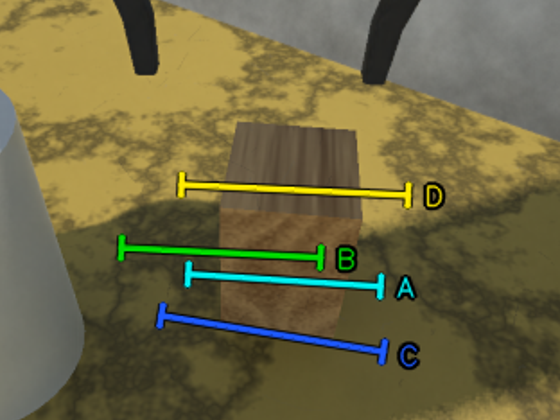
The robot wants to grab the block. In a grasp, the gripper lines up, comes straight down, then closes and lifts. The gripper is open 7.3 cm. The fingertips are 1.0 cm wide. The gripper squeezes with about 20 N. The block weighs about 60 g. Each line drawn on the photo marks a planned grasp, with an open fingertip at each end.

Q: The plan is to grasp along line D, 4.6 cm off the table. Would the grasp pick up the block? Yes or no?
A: Yes
